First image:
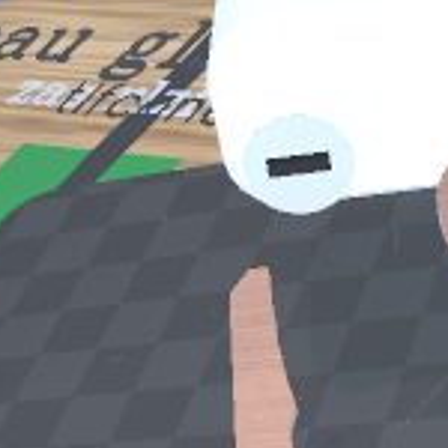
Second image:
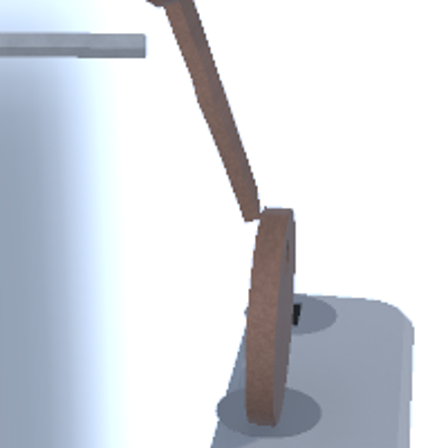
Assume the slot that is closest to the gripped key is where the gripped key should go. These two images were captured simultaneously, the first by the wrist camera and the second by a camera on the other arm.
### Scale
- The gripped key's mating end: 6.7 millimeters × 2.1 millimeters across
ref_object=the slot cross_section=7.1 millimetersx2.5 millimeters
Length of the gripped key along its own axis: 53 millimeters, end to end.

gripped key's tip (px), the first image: (259, 273)
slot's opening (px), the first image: (298, 164)
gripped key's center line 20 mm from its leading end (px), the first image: (268, 431)
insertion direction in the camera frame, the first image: [0.05, -0.71, 0.71]
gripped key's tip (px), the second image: (253, 218)
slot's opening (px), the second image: (290, 314)
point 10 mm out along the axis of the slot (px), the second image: (293, 244)
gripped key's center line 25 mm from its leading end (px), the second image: (189, 34)
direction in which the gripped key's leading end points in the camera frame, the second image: [0.30, 0.78, 0.54]
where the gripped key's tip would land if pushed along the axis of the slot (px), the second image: (251, 295)
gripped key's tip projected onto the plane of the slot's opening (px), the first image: (264, 215)

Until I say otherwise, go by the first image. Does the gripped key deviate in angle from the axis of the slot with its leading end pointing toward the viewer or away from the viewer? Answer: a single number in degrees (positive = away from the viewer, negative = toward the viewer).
-19

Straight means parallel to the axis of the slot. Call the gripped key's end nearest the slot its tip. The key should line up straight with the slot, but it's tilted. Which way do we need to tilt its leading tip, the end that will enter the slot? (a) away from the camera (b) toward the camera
a

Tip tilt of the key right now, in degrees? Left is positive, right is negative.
+6°

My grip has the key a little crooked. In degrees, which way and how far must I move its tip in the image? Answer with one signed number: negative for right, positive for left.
-6°

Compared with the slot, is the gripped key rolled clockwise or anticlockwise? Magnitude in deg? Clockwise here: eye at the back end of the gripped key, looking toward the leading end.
clockwise, 3°

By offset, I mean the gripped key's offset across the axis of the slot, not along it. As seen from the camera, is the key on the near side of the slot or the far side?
far

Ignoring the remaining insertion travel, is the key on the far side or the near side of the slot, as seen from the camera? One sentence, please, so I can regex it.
It is on the far side.

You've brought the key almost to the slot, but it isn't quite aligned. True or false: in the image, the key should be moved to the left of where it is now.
False

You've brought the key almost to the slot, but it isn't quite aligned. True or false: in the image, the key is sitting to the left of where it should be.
True

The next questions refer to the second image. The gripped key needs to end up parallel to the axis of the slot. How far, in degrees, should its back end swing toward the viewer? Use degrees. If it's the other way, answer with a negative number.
0
